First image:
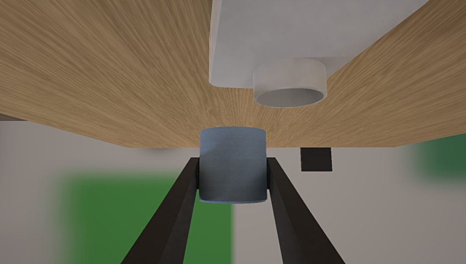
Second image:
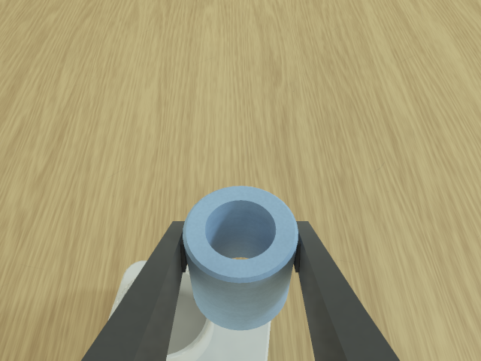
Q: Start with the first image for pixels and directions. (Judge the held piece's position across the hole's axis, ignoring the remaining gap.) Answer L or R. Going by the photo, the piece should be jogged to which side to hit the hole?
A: R
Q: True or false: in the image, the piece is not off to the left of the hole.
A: False
